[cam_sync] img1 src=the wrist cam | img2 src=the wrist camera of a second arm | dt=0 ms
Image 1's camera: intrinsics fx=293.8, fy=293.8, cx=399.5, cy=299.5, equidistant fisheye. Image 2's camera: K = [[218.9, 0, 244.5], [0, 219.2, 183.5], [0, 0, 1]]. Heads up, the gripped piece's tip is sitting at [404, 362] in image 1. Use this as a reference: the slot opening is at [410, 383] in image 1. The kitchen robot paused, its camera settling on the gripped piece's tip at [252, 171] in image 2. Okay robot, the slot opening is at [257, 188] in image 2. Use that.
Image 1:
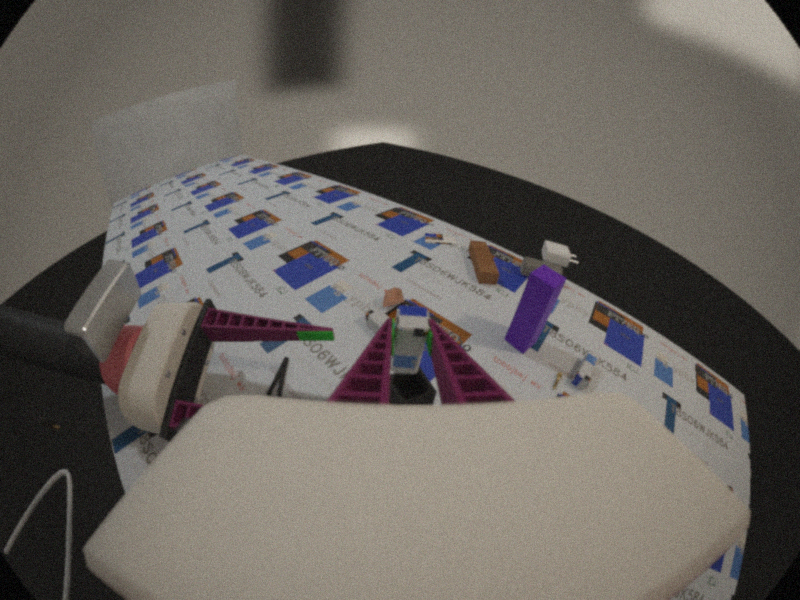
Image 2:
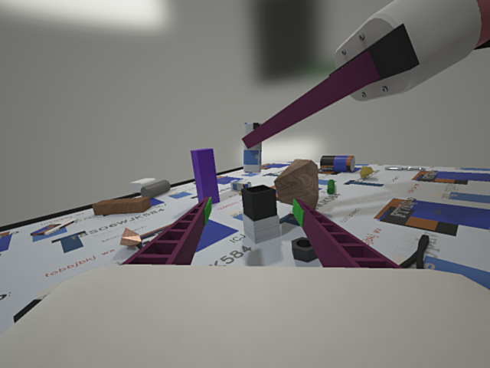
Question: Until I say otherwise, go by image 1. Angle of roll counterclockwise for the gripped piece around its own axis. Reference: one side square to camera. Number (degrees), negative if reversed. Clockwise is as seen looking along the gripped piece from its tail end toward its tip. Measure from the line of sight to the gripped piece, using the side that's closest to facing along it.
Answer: 9

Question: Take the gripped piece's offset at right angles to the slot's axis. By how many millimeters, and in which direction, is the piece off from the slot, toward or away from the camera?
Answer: 2 mm away from the camera

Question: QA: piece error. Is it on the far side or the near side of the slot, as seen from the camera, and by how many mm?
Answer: Far side, 2 mm

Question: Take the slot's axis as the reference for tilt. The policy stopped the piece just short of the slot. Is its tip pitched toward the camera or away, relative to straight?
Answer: Its tip is pitched away from the camera.

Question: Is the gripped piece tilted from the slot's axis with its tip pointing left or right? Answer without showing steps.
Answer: Left

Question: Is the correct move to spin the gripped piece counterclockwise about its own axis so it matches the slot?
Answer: Yes

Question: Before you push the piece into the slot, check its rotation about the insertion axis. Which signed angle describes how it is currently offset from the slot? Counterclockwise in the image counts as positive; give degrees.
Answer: -27°

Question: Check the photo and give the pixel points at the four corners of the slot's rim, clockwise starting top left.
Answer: [389, 377], [416, 367], [431, 389], [403, 401]

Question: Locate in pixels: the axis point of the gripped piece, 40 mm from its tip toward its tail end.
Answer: [412, 319]

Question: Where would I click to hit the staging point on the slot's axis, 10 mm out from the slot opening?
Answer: [412, 374]

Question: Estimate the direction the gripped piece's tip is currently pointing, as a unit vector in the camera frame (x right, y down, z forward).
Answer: [-0.09, 0.69, 0.72]

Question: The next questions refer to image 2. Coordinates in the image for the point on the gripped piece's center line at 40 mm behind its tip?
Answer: [253, 126]

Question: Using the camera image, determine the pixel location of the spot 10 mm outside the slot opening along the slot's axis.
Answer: [256, 178]

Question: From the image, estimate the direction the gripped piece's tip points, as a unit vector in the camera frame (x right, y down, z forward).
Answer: [-0.01, 0.98, 0.20]

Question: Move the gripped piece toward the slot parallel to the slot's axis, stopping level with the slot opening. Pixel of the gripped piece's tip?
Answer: [254, 190]

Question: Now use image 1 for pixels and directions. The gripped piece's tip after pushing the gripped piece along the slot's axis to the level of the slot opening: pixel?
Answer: [402, 379]

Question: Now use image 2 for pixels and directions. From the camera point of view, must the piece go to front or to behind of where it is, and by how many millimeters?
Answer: To behind, 5 mm

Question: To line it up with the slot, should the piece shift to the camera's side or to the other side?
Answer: the other side
